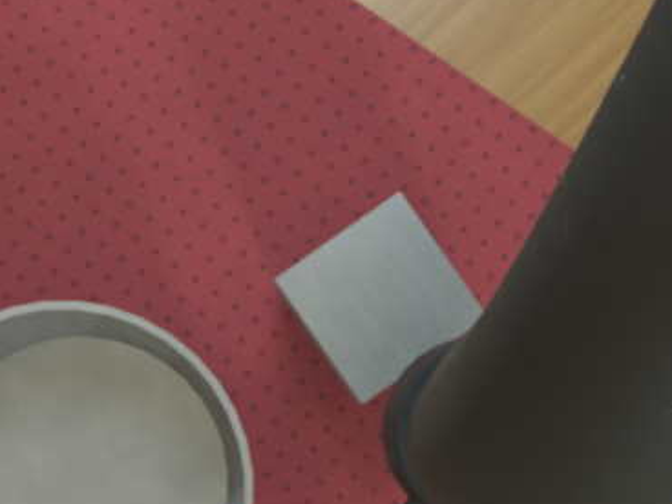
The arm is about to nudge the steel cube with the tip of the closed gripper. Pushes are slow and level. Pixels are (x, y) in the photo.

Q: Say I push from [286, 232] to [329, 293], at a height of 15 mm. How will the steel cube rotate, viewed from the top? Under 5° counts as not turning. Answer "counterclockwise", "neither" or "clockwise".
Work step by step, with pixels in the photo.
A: In the photo, it goes mostly down.
The center of mass is at [377, 302].
The push's line passes left of the center of mass.
Pushing down, left of the center of mass, turns it counterclockwise.
Answer: counterclockwise
